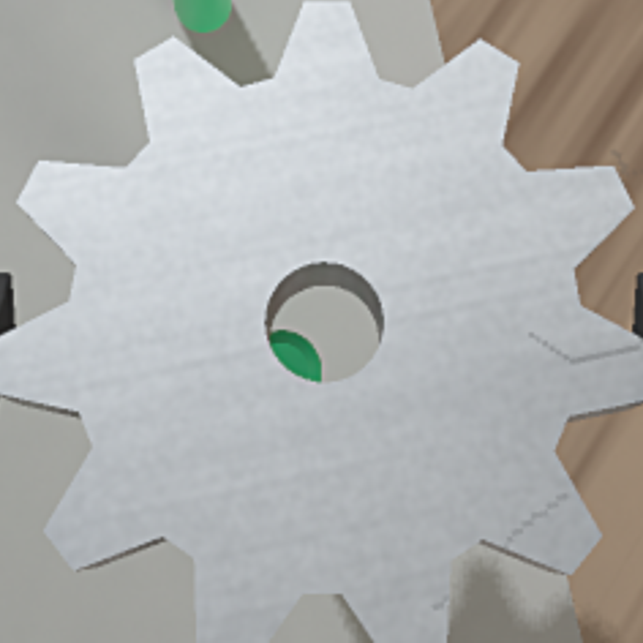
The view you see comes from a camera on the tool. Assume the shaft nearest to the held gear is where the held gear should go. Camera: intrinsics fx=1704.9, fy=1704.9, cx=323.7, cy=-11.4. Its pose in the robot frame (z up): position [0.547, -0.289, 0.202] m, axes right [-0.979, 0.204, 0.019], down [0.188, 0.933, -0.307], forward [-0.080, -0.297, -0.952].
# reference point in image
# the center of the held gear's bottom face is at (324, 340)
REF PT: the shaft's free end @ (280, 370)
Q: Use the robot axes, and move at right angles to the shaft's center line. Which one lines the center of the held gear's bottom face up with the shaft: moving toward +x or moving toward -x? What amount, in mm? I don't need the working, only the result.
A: +x, 2.9 mm
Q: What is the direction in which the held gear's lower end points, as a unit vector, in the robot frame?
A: [-0.02, 0.00, -1.00]
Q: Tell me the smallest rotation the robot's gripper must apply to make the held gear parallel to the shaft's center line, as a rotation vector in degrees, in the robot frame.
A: [0, -1, 0]
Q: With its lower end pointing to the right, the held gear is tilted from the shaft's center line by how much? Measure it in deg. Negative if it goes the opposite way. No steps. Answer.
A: 1.1
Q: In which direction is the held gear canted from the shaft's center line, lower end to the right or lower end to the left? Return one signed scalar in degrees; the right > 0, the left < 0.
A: 1.1
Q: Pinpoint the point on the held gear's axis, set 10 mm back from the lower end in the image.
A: (324, 322)
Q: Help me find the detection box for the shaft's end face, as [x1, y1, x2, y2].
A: [253, 342, 307, 397]
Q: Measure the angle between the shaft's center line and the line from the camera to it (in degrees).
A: 5.3°
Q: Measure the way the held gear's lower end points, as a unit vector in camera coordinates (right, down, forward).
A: [0.00, 0.31, 0.95]
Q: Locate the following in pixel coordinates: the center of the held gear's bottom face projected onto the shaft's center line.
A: (278, 332)
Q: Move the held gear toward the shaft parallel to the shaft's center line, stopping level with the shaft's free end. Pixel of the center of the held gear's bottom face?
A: (318, 376)
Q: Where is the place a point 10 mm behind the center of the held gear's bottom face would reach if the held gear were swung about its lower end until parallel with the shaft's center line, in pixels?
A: (327, 322)
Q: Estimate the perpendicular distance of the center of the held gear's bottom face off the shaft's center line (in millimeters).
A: 3.1 mm
